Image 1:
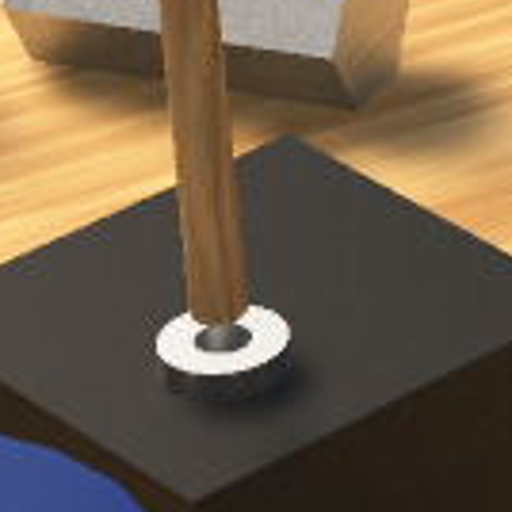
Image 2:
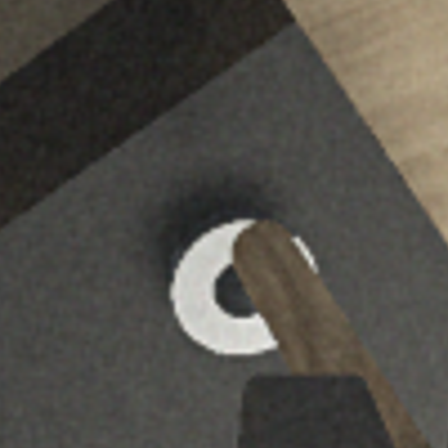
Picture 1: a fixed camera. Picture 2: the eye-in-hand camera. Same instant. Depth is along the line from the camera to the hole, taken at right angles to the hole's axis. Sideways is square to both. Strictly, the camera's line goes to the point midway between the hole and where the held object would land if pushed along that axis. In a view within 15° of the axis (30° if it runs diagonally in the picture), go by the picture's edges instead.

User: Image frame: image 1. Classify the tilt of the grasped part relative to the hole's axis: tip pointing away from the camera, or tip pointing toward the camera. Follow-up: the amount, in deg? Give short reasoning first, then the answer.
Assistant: If it were straight, the grasped part would be seen about 60° from end-on
It's seen about 57° from end-on
Its back end leans 60 - 57 = 3° toward the camera, so its tip points away from the camera
Final answer: 3° away
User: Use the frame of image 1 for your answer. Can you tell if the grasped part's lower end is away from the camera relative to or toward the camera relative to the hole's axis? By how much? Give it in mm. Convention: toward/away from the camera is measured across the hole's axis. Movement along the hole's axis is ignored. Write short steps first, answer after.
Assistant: Image 1: tip at (219, 310), hole at (222, 338)
Image 2: tip at (262, 251), hole at (244, 288)
Let g be the gap along the axis, d the offset away from image 1's camera, and s the offset to the right in image 1
s ≈ -0.2 mm
In image 1 it looks 3.3 mm out along the axis: 0.86 g + 0.51 d = 3.3
In image 2 it looks -2.8 mm out along the axis: 0.4 g + 0.84 d - 0.35 s = -2.8
Solving: g = 8.2 mm, d = -7.3 mm
Final answer: 7.3 mm toward
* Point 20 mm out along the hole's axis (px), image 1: (213, 187)
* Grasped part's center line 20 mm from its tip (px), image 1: (204, 160)
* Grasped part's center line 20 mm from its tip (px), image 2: (303, 319)
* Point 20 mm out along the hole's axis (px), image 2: (275, 364)
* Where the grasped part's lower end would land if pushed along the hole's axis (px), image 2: (250, 223)
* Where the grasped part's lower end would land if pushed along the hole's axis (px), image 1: (223, 372)
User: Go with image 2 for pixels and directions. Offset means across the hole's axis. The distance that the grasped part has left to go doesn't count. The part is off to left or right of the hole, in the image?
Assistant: Right
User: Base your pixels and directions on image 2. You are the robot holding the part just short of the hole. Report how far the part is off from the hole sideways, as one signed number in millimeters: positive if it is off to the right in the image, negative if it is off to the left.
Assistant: +3.2 mm
